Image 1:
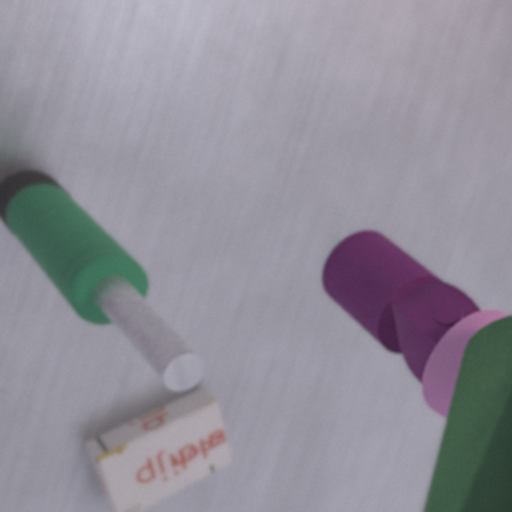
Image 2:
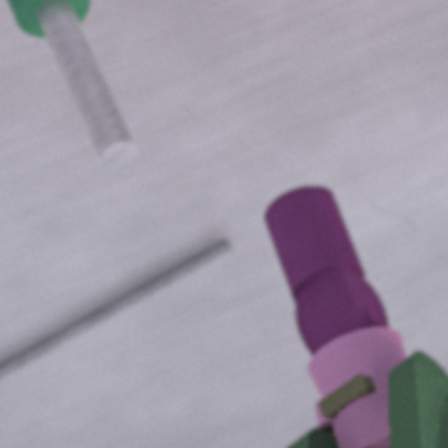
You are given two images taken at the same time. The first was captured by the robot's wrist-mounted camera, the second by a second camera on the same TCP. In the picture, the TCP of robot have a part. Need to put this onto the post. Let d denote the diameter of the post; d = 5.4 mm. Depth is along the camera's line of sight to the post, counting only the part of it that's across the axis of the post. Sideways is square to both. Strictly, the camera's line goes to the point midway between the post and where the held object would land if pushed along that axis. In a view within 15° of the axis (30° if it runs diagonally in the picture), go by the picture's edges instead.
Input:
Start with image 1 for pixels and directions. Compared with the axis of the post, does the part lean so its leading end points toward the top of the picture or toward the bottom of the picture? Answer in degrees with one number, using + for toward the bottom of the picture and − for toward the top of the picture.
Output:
-4

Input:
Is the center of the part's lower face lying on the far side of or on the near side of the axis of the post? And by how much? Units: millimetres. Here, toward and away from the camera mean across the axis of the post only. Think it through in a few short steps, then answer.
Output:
Image 1: leading end at (356, 265), post at (184, 372)
Image 2: leading end at (298, 206), post at (119, 155)
Let g be the gap along the axis, d the offset away from image 1's camera, and s the offset downward in image 1
s ≈ -24.5 mm
In image 1 it looks 3.6 mm out along the axis: 0.57 g + 0.81 d + 0.14 s = 3.6
In image 2 it looks 17.0 mm out along the axis: 0.79 g + 0.53 d - 0.32 s = 17.0
Solving: g = 10.9 mm, d = 1.0 mm
So: far side, 1.0 mm

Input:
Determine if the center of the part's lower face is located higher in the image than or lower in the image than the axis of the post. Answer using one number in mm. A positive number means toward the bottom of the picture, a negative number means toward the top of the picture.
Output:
-24.5

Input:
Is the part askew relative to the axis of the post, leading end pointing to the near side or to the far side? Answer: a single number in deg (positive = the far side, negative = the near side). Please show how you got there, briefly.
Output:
Leading end at (356, 265)
20 mm back along its center line: (444, 339)
If it were straight, that would be at (445, 323)
The difference has a component of 10.2 px to the far side
At about 6.0 px/mm, that's 10.2 / 6.0 = 1.7 mm
Its rear end leans asin(1.7 / 20) = 5° that way, so its leading end points to the near side
So: -5
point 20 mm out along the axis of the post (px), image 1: (250, 445)
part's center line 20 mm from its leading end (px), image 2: (342, 321)
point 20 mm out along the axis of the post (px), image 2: (169, 265)
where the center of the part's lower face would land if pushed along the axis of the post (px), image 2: (270, 152)
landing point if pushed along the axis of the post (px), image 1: (317, 239)

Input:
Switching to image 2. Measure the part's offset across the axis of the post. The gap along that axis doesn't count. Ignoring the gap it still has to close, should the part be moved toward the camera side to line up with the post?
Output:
Yes

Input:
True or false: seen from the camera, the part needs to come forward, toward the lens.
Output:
True

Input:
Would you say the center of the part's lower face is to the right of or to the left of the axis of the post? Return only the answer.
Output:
right

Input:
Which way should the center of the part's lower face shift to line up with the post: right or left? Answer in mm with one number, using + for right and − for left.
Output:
-19.4
